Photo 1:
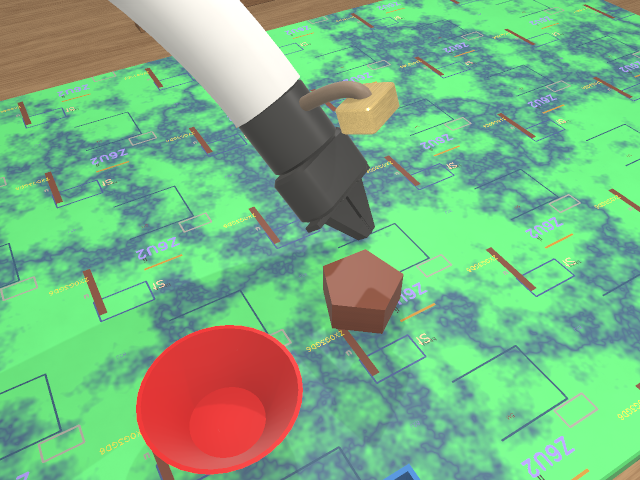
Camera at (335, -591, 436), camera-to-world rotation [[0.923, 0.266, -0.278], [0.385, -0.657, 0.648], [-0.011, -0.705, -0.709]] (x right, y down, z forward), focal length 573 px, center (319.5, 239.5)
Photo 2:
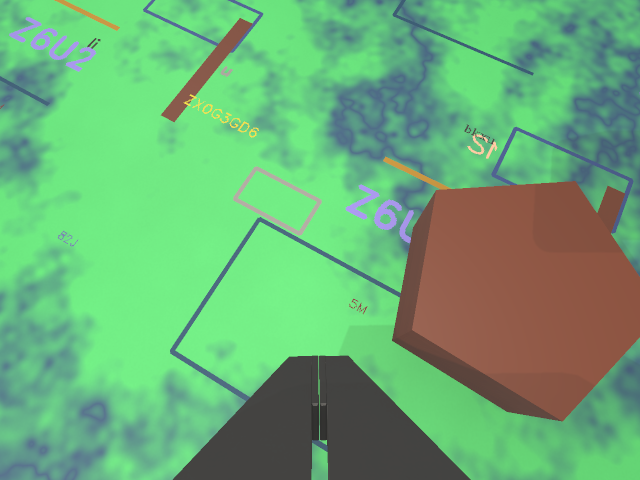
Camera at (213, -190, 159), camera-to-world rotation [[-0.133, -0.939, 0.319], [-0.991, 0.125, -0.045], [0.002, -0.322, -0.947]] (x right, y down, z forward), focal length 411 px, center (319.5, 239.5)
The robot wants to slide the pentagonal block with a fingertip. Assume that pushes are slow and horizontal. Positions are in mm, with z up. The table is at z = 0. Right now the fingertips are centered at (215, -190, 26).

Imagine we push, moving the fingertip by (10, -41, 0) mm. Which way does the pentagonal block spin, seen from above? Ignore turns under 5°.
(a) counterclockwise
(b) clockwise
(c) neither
c
